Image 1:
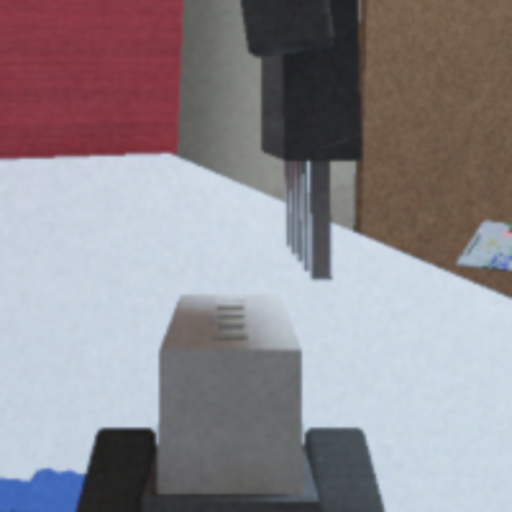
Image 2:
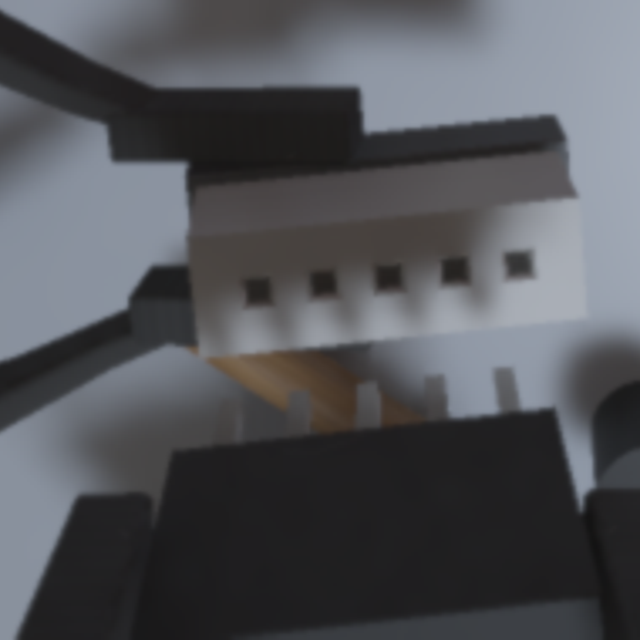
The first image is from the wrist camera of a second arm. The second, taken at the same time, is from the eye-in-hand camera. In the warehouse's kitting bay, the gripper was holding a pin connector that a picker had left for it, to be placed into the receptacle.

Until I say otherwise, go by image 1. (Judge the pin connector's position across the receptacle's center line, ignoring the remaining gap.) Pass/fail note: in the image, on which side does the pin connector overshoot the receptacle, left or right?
Right
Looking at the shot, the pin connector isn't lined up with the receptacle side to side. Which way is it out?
Right
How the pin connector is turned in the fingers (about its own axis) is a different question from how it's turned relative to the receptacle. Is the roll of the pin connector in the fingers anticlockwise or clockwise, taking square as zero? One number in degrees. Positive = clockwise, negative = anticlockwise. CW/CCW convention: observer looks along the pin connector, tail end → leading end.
-7
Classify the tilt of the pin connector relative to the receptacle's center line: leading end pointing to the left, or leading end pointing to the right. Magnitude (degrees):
0 deg
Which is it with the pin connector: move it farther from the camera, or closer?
Move it farther from the camera, 3.4 mm.
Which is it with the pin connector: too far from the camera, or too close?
Too close to the camera, 3.4 mm.
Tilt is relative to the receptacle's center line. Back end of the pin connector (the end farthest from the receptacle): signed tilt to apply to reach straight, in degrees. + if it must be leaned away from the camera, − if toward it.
2°
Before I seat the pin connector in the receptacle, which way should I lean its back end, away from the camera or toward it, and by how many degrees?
Away from the camera, by 2 degrees.
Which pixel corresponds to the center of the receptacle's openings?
[230, 316]
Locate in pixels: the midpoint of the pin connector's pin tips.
[305, 260]
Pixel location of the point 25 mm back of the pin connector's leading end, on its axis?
[302, 70]
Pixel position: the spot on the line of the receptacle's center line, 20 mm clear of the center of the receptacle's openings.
[230, 163]
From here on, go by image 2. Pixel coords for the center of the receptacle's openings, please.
[388, 278]
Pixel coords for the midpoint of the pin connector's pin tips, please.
[367, 392]
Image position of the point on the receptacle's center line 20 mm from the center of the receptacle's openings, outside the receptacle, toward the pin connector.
[399, 370]
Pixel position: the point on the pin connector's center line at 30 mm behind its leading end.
[369, 576]
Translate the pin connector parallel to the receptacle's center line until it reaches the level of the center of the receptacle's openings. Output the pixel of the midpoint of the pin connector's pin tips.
[365, 357]
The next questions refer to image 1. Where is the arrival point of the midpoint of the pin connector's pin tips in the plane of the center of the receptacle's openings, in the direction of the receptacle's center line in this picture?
[306, 321]
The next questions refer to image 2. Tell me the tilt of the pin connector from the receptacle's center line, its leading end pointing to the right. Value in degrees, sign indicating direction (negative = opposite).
2
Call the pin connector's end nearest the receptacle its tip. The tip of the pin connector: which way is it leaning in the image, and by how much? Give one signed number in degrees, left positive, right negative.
-2°
